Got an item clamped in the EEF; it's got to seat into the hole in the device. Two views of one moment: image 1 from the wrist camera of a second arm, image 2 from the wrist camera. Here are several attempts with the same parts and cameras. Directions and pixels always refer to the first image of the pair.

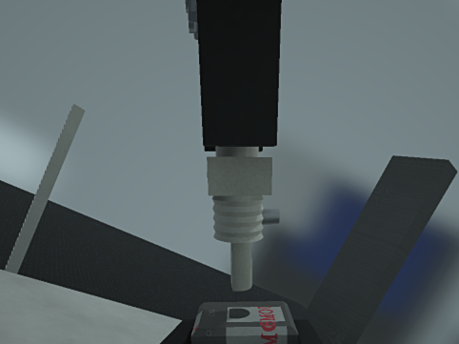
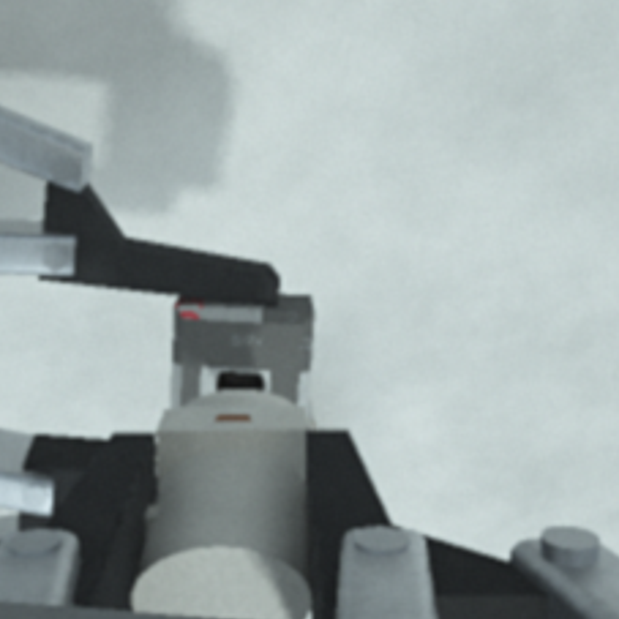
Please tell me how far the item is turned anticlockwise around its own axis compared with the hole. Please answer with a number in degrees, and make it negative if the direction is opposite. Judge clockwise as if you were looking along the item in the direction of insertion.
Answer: +5
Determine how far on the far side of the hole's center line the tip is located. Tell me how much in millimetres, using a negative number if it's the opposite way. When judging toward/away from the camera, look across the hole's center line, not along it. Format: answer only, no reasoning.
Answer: +0.9
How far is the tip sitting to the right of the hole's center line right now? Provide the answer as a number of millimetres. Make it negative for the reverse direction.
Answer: +1.0
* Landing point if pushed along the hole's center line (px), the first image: (239, 312)

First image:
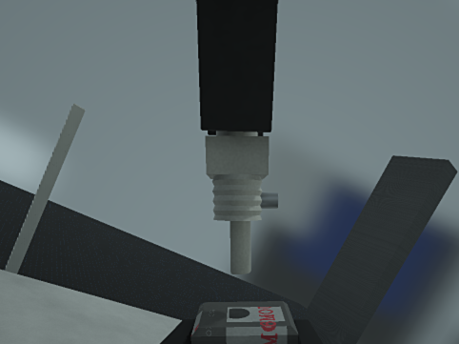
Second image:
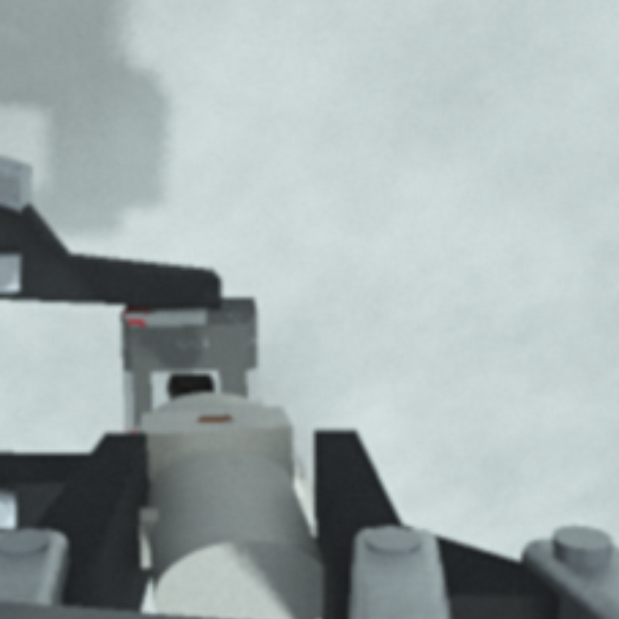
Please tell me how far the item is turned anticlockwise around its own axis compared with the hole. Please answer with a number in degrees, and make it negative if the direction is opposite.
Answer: +1
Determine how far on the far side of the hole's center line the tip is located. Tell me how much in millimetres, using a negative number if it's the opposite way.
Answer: +2.2
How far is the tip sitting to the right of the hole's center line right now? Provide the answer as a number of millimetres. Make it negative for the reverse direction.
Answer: +0.7
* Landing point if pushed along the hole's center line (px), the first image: (238, 310)
